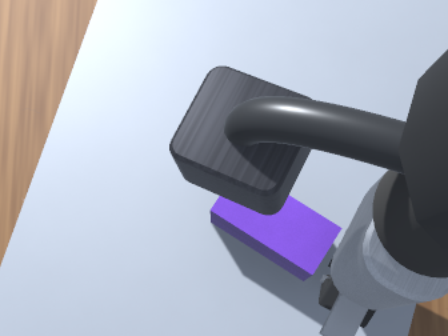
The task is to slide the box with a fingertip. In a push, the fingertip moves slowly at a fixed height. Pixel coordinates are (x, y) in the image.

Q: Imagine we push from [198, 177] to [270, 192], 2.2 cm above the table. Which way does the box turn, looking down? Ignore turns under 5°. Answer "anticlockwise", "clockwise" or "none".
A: clockwise
